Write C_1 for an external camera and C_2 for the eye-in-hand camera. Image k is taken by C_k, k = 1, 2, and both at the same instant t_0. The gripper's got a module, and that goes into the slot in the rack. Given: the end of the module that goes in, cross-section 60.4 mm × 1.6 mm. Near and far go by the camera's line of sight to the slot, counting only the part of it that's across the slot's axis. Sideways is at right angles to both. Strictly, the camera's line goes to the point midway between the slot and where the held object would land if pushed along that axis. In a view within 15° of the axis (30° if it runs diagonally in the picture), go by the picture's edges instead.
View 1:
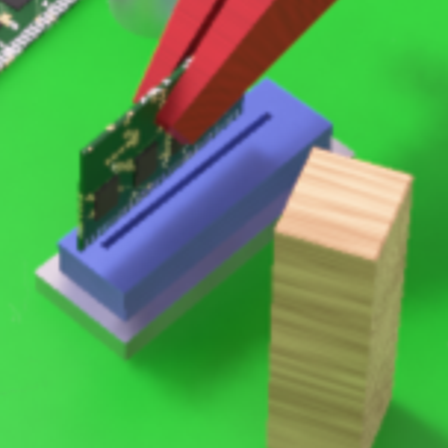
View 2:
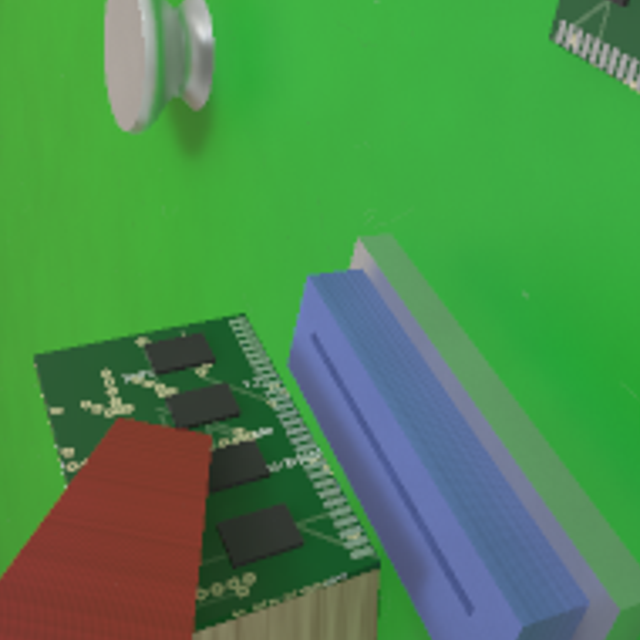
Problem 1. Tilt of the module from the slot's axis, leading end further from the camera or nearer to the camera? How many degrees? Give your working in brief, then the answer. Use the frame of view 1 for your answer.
Leading end at (161, 180)
30 mm back along its center line: (166, 105)
If it were straight, that would be at (160, 101)
The difference has a component of 4.3 px nearer to the camera
At about 3.11 px/mm, that's 4.3 / 3.11 = 1.4 mm
Its tail end leans asin(1.4 / 30) = 3° that way, so its leading end points further from the camera
Answer: Further, 3°
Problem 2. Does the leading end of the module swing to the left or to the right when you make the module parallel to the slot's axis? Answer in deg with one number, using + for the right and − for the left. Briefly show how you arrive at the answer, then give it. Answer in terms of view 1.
Leading end at (161, 180)
30 mm back along its center line: (166, 105)
If it were straight, that would be at (160, 101)
The difference has a component of 6.4 px to the right
At about 4.15 px/mm, that's 6.4 / 4.15 = 1.5 mm
Its tail end leans asin(1.5 / 30) = 3° that way, so its leading end points to the left
Answer: 3
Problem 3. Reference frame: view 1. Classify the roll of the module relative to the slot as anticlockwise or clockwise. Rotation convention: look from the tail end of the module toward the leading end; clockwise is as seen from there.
Anticlockwise
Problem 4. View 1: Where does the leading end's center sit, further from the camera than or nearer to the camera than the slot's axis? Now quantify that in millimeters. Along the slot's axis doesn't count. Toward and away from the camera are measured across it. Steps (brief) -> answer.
View 1: leading end at (161, 180), slot at (188, 179)
View 2: leading end at (303, 423), slot at (381, 455)
Let g be the gap along the axis, d the offset away from view 1's camera, and s the offset to the right in view 1
s ≈ -6.8 mm
In view 1 it looks -0.3 mm out along the axis: 0.64 g + 0.77 d + 0.01 s = -0.3
In view 2 it looks 12.0 mm out along the axis: 0.89 g - 0.44 d + 0.07 s = 12.0
Solving: g = 9.8 mm, d = -8.5 mm
Answer: Nearer, 8.5 mm
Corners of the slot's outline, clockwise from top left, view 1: (99, 244), (266, 111), (273, 116), (107, 249)
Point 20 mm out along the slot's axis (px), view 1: (188, 127)
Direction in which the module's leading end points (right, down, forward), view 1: [-0.01, 0.60, 0.80]
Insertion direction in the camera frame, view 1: [0.04, 0.64, 0.77]
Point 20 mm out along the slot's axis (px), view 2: (271, 480)
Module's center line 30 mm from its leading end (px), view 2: (130, 468)
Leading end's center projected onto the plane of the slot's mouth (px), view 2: (353, 413)
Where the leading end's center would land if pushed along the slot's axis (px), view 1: (161, 205)
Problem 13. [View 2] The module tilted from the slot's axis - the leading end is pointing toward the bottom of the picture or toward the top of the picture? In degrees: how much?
Up, 3°
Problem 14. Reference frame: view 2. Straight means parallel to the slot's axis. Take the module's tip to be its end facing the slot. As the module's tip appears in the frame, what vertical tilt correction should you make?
Tip tilted down
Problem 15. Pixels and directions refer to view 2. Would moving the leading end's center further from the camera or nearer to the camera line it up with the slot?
Nearer
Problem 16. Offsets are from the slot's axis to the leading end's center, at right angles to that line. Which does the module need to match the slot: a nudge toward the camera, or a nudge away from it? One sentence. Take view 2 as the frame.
It needs a nudge toward the camera.
